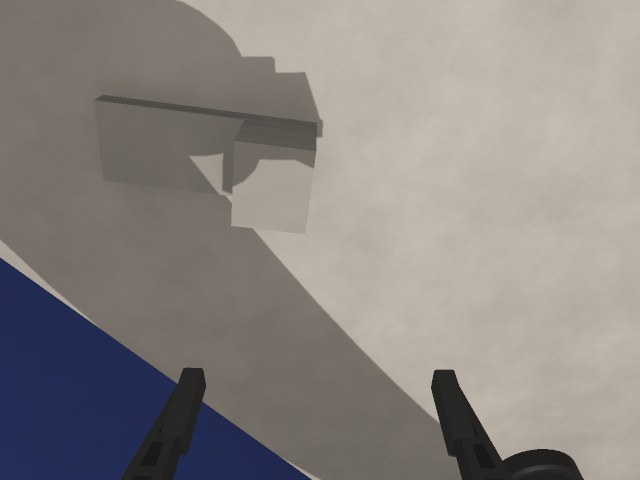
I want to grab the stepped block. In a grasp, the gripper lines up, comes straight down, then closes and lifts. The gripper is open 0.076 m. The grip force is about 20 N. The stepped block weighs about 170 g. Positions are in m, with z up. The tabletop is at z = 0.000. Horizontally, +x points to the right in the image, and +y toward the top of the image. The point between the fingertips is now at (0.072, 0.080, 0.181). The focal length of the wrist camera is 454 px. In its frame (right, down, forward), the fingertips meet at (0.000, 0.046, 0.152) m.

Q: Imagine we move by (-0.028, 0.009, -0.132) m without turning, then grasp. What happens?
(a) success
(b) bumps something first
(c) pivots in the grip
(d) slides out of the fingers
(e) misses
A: a

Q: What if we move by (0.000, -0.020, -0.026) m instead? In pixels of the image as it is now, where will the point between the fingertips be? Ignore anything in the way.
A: (319, 364)

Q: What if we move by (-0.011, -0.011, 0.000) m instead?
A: (287, 400)

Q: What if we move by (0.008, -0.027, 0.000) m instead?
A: (340, 429)

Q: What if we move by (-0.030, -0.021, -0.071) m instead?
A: (259, 295)

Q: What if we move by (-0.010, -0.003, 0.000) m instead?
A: (288, 384)

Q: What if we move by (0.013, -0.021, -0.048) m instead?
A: (348, 329)

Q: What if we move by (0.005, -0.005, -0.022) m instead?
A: (331, 344)
